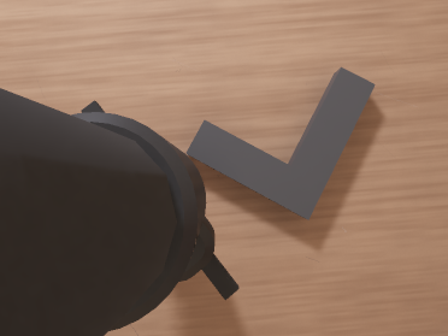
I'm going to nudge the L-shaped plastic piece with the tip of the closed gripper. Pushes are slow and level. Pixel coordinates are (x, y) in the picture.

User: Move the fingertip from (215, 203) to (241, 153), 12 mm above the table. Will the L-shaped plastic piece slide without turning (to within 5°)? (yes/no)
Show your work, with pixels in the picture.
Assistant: In the picture, it goes mostly up.
The center of mass is at (289, 149).
The push's line passes left of the center of mass.
Pushing up, left of the center of mass, turns it clockwise.
Answer: no
